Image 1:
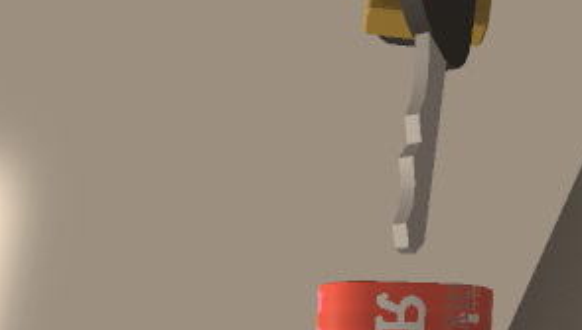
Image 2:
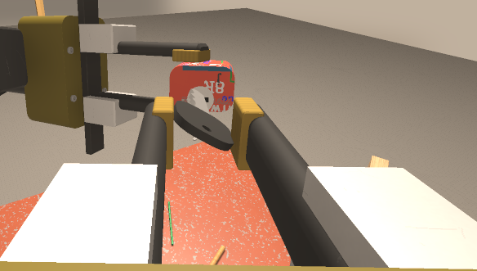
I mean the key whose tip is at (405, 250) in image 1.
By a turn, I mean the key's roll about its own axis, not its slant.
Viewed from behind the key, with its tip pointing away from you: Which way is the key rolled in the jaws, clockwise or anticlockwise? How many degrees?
29° clockwise
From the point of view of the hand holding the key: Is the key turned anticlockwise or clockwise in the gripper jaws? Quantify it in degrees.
29° clockwise
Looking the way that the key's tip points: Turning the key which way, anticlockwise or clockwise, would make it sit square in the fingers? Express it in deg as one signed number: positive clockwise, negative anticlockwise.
-29
